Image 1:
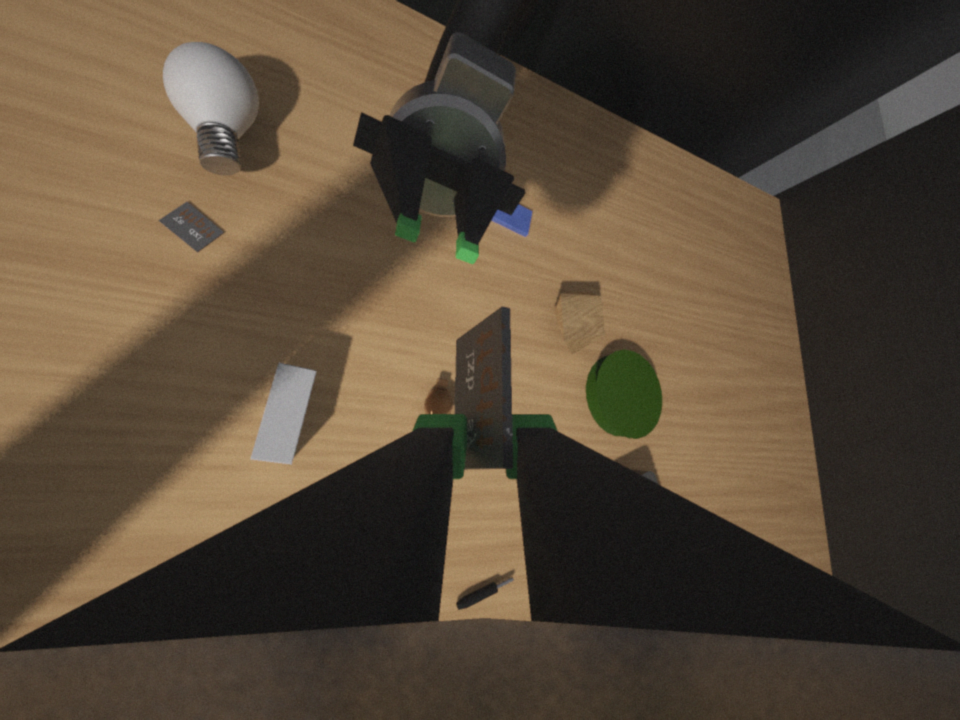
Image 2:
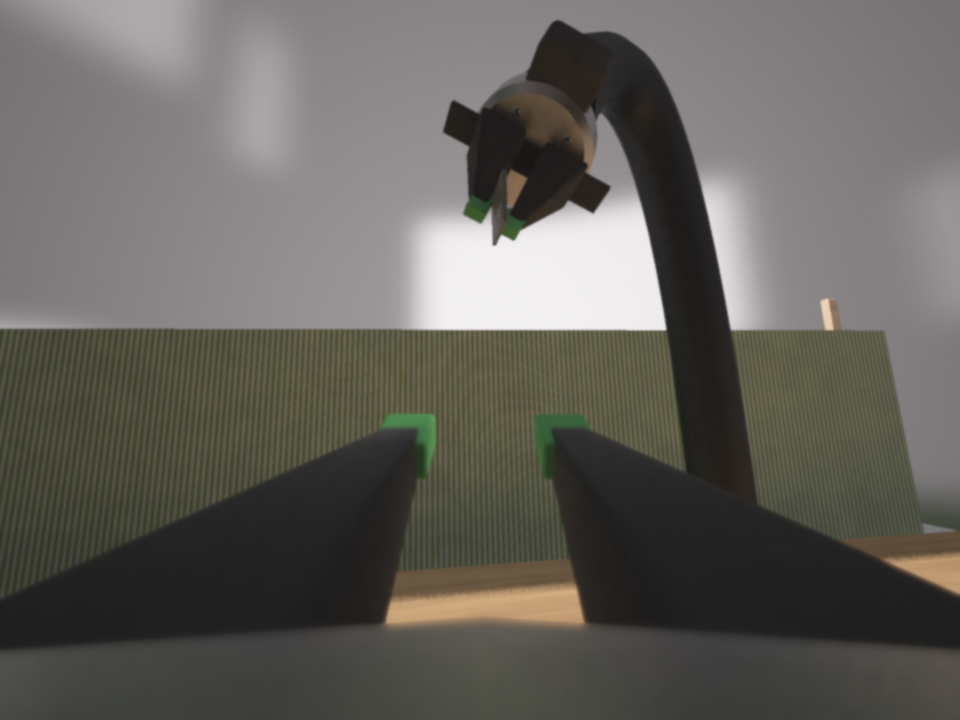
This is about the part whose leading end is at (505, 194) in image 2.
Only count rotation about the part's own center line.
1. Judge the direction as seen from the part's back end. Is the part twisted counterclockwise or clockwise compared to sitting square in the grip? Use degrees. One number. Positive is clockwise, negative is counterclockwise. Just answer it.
27
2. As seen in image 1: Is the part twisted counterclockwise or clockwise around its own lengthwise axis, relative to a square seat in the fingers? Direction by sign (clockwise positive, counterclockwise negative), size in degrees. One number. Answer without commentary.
27
